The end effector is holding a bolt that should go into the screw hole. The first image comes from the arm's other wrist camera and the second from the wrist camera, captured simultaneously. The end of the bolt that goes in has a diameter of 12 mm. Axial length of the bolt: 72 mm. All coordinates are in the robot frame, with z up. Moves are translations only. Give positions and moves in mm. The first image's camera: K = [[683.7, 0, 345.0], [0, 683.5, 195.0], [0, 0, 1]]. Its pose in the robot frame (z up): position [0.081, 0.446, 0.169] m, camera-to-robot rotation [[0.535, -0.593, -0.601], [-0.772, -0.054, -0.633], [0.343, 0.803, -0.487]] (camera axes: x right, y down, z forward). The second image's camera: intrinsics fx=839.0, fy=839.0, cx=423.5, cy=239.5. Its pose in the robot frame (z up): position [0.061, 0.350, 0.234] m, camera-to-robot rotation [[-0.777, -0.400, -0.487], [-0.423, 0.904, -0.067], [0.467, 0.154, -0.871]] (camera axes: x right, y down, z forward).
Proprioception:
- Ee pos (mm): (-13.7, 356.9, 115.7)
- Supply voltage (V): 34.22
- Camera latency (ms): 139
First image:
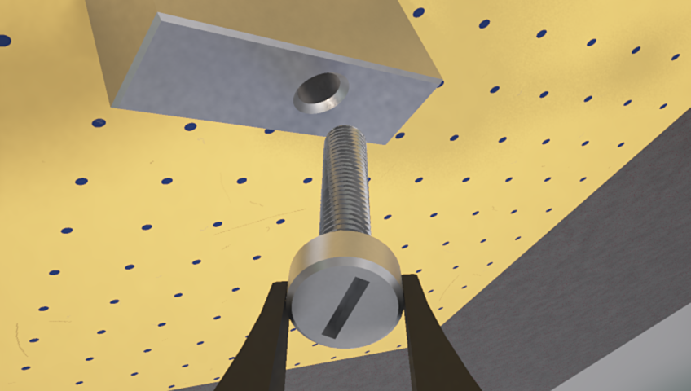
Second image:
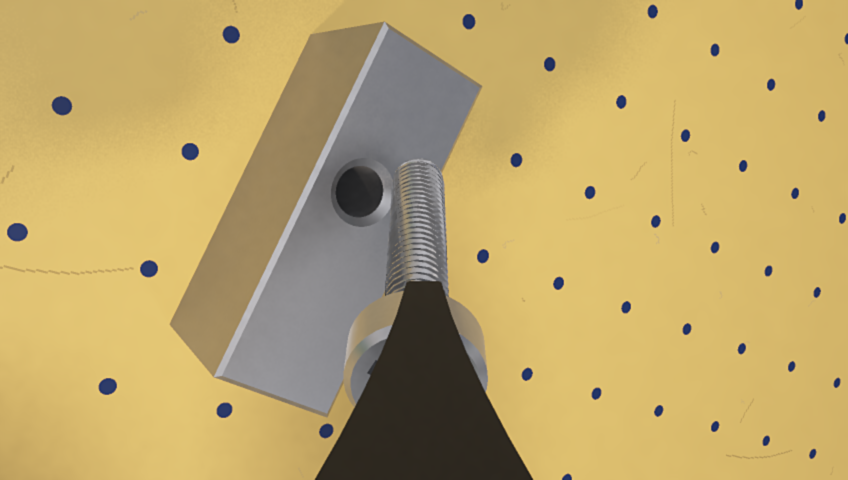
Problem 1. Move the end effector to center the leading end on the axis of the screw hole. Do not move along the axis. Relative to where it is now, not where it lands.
(5.8, 7.2, 0.0)

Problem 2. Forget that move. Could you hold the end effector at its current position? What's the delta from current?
(0.0, 0.0, 0.0)
